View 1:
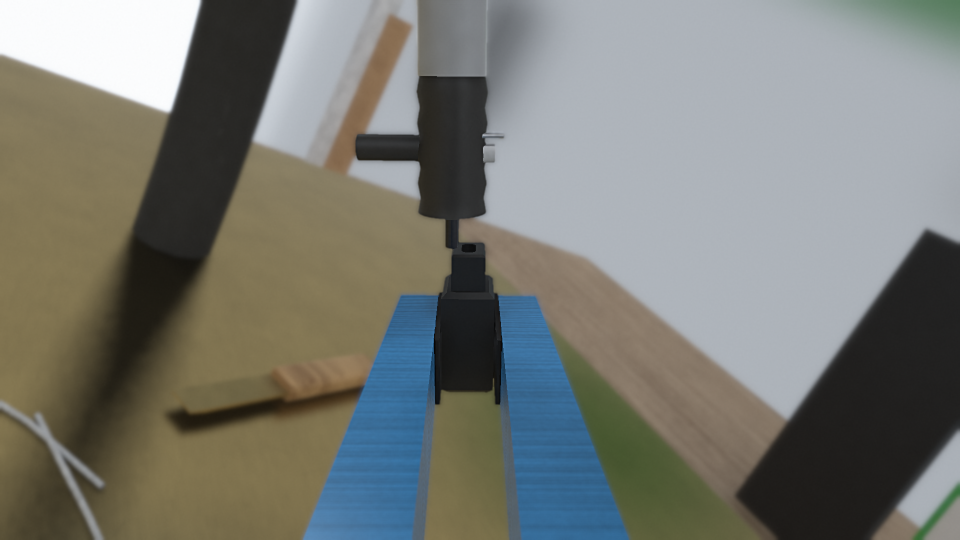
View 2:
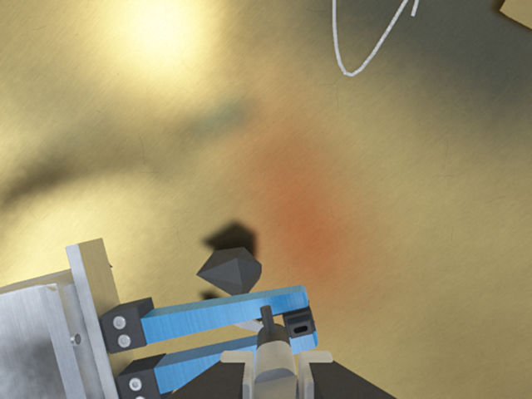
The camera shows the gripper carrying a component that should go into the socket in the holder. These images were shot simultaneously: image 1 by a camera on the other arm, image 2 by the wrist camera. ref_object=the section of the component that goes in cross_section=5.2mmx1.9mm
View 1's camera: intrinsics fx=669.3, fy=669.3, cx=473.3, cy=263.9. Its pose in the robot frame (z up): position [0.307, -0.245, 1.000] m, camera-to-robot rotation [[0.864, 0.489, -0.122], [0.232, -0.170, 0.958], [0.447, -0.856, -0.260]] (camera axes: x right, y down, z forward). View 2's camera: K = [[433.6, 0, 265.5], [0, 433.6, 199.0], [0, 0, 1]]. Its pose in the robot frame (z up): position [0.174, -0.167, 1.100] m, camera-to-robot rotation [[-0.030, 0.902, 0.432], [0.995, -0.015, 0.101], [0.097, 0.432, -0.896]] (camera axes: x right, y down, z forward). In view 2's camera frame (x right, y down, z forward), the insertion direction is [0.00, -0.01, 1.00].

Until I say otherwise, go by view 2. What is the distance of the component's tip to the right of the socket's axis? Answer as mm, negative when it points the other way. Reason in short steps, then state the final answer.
Tip at (272, 332), socket at (300, 329)
Gap along the axis ≈ 3.3 mm
Pushed straight in, it lands at (272, 330)
Its miss has a component of 27.9 px to the left
Scale that way ≈ 2.59 px/mm
Offset = 27.9 / 2.59 = 10.8 mm
=> -10.8
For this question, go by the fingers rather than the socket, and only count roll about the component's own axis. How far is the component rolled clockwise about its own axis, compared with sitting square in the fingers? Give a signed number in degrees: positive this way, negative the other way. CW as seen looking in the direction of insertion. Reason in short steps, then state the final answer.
Across its tip, its midline runs from (266, 334) to (279, 331)
Square in the fingers, that would run from (266, 332) to (279, 332)
So it's rolled about 12° anticlockwise
=> -12
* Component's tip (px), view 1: (452, 244)
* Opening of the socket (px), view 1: (468, 248)
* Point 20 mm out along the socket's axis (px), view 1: (469, 126)
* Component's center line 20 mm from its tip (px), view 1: (452, 108)
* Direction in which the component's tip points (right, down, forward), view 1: [-0.01, 0.96, 0.28]
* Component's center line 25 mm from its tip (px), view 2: (274, 357)
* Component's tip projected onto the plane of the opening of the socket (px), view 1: (452, 265)
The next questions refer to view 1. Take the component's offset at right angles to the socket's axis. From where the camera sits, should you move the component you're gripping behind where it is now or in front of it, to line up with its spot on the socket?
Behind
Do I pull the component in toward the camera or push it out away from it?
Push it out away from the camera, 10.5 mm.
